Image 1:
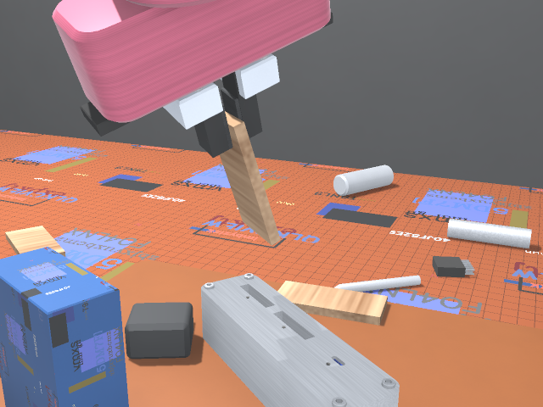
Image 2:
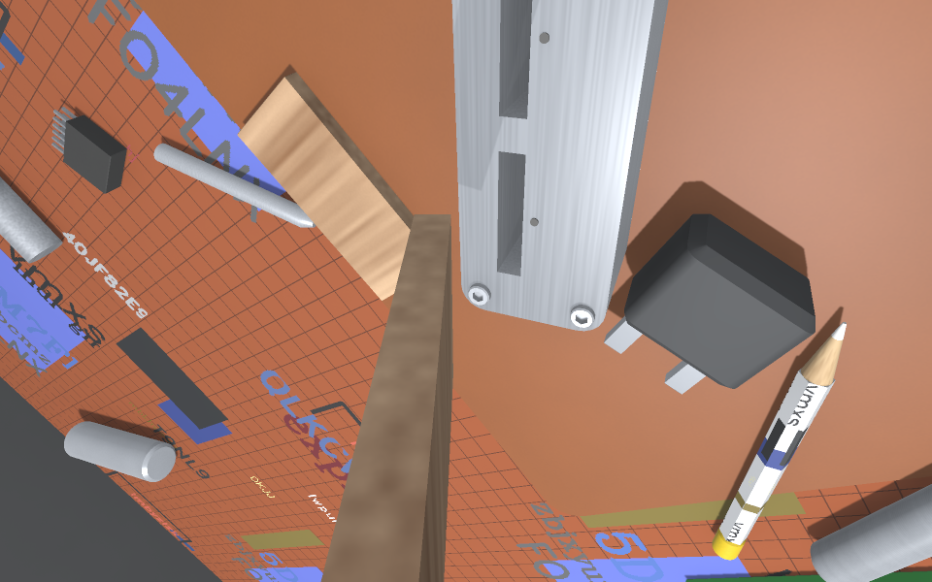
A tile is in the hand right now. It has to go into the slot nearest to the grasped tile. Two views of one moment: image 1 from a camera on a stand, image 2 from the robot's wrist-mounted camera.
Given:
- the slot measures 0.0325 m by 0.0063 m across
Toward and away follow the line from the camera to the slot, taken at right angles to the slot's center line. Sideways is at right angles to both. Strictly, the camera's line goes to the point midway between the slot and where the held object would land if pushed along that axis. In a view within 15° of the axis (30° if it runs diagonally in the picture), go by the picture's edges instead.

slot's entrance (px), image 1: (256, 295)
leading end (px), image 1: (261, 230)
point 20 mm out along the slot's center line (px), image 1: (256, 264)
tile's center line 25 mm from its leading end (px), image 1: (249, 195)
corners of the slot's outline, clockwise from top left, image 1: (239, 286), (248, 283), (275, 305), (265, 307)
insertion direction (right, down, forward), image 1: [0.00, 0.95, 0.30]
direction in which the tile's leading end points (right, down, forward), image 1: [0.24, 0.79, 0.57]
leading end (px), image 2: (435, 300)
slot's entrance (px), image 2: (510, 217)
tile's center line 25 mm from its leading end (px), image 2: (425, 387)
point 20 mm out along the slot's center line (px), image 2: (481, 259)
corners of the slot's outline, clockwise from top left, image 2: (498, 151), (525, 154), (520, 276), (497, 271)
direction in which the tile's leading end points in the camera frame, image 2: [0.01, -0.47, 0.88]
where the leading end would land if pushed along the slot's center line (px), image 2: (510, 198)
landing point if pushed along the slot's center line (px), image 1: (261, 298)
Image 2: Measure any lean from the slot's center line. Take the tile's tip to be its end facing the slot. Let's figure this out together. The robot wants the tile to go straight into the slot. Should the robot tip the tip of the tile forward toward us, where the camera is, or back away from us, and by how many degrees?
Forward toward us, 18 degrees.
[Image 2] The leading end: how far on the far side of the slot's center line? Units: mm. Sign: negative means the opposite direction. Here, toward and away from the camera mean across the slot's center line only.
-4.3
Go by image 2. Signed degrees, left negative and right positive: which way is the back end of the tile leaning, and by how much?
+14°
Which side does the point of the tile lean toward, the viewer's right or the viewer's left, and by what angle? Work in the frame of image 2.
The viewer's left, 14°
